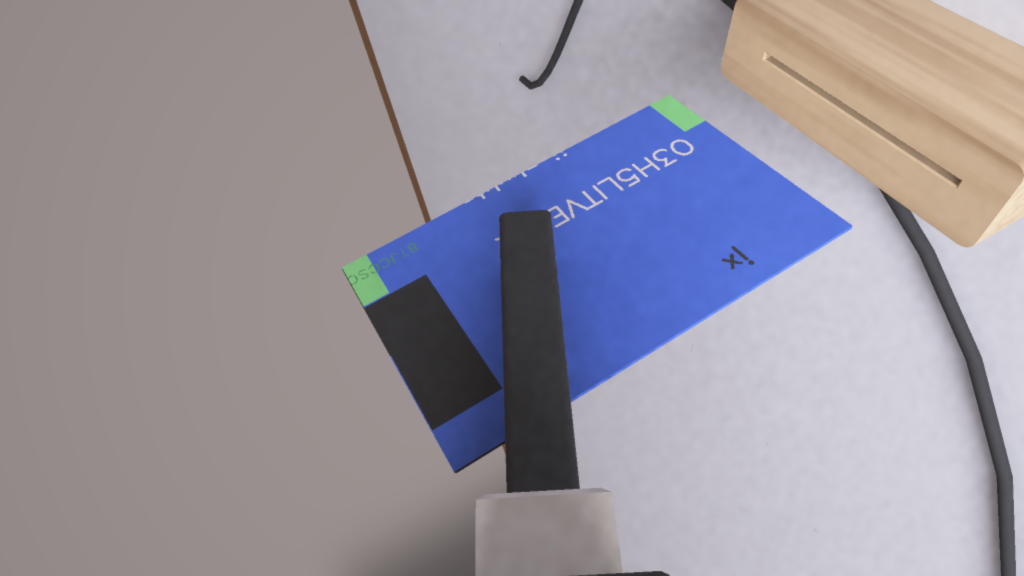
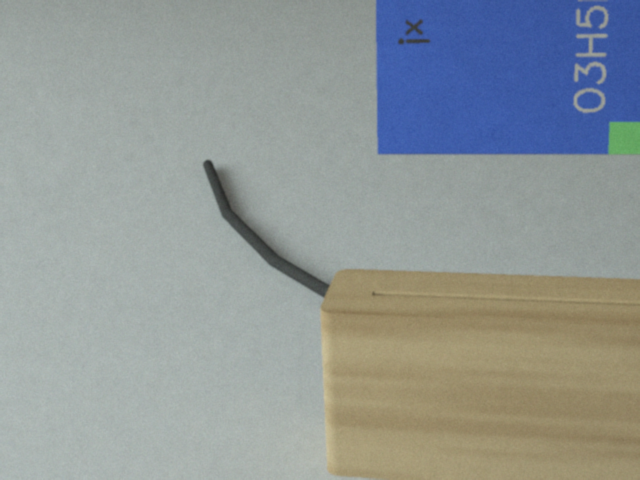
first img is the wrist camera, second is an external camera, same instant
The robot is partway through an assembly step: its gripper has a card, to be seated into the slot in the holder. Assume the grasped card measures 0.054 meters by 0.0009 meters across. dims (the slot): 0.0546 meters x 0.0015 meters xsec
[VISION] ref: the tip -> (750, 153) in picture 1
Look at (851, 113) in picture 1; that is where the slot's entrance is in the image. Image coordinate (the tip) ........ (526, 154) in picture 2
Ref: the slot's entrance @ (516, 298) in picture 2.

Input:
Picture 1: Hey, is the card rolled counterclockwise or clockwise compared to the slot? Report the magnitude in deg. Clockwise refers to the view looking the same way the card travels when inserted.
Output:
3° counterclockwise
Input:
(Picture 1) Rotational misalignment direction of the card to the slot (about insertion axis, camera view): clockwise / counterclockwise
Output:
counterclockwise
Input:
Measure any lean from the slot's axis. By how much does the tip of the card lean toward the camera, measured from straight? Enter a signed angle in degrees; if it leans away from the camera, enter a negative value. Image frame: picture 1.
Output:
5°
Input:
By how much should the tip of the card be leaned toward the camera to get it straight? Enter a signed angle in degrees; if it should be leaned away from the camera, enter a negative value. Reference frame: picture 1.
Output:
-5°
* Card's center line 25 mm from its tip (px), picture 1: (655, 208)
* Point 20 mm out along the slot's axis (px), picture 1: (784, 144)
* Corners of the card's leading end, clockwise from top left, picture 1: (673, 97), (847, 221), (846, 224), (673, 100)
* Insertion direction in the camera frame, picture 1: [0.87, -0.41, 0.29]
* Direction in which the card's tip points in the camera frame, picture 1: [0.85, -0.48, 0.19]
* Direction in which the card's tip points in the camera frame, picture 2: [0.02, 0.97, 0.24]
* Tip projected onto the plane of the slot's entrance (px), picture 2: (523, 299)
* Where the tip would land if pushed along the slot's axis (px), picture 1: (847, 109)
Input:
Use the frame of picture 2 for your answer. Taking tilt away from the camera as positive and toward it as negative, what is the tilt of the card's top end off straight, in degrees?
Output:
+7°
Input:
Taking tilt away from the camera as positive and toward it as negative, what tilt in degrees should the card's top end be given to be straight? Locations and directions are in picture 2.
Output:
-7°
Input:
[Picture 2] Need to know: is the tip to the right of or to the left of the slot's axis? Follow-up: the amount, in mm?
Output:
1.2 mm right
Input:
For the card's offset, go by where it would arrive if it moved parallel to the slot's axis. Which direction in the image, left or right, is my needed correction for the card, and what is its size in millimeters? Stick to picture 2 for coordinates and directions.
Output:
Left, 1.2 mm
